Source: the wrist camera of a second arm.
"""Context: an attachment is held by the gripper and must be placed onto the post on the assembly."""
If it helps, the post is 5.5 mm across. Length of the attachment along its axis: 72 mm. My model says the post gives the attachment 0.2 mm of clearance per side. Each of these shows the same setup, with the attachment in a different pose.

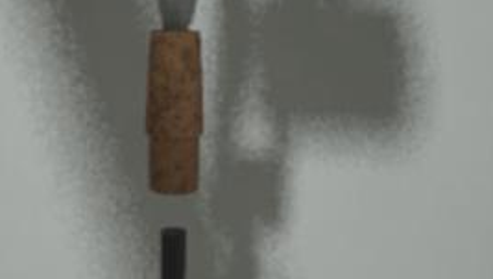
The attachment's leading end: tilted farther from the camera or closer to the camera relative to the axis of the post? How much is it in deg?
0°

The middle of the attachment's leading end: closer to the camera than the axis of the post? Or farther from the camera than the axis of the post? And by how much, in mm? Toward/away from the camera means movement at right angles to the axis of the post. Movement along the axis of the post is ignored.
0 mm

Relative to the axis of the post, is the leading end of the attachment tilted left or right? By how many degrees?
0°

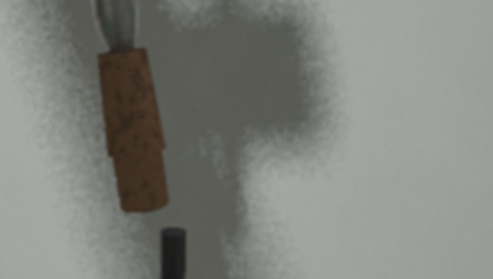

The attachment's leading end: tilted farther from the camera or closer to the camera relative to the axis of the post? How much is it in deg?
0°

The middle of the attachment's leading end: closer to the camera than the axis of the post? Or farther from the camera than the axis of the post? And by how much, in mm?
0 mm

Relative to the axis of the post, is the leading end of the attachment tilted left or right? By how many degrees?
8° right

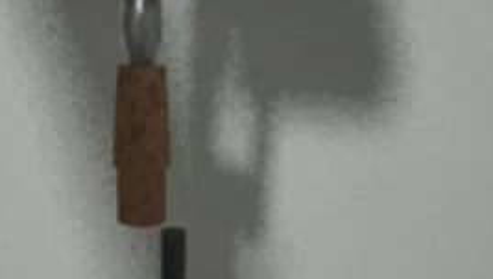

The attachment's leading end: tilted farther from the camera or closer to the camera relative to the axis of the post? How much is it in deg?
4° closer

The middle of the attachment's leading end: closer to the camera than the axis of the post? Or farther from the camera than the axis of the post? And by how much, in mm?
0 mm

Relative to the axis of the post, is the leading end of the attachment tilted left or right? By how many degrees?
0°

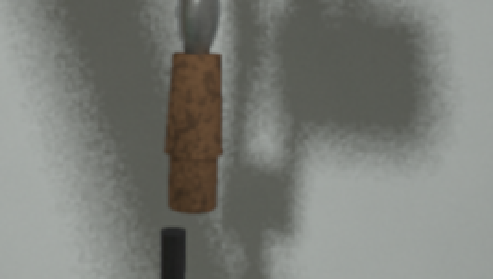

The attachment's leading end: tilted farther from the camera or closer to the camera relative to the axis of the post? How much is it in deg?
0°

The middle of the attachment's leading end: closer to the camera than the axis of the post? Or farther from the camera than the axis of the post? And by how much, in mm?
2 mm farther

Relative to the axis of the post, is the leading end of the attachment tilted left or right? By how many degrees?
1° left

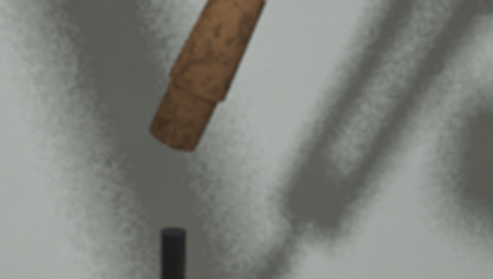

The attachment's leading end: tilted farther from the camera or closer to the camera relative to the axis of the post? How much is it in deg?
8° farther

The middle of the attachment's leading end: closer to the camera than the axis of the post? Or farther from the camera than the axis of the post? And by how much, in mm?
3 mm closer

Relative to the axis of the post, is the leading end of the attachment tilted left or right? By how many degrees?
23° left

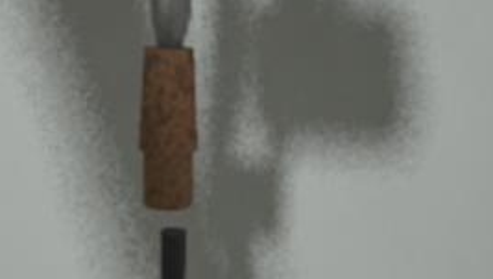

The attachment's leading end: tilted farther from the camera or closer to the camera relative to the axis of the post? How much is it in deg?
0°

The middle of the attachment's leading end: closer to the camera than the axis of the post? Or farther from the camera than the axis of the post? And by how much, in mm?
0 mm

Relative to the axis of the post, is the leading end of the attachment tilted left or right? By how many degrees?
0°

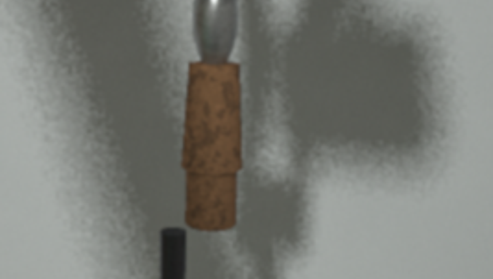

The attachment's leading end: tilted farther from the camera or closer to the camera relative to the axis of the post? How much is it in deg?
0°

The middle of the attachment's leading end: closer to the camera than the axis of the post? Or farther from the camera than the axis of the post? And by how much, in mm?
5 mm closer

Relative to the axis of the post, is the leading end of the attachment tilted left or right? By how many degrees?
0°
